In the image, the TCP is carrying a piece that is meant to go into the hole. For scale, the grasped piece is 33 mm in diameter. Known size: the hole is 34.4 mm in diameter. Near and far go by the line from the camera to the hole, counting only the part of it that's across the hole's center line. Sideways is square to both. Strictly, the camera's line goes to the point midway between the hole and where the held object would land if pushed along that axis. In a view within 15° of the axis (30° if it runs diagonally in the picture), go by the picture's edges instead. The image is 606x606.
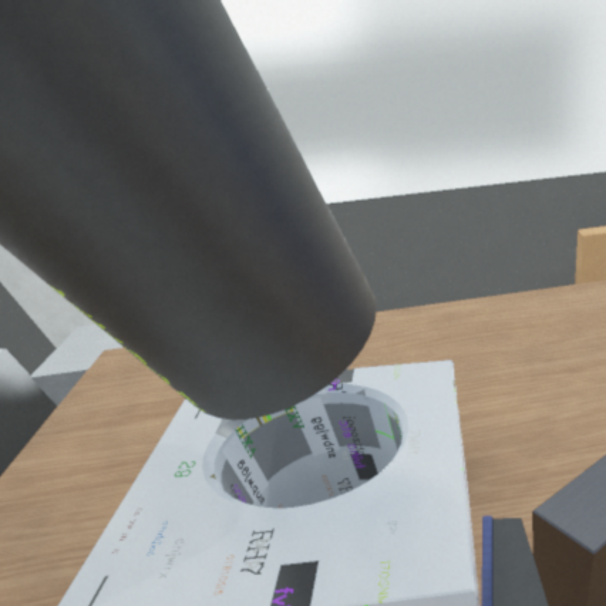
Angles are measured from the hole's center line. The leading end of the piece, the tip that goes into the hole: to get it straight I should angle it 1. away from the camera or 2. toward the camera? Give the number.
2
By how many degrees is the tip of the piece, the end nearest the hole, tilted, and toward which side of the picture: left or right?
16° to the right
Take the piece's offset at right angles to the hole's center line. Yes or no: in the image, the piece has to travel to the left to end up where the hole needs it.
Yes
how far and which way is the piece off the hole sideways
1.9 mm right
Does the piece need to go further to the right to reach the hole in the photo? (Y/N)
N
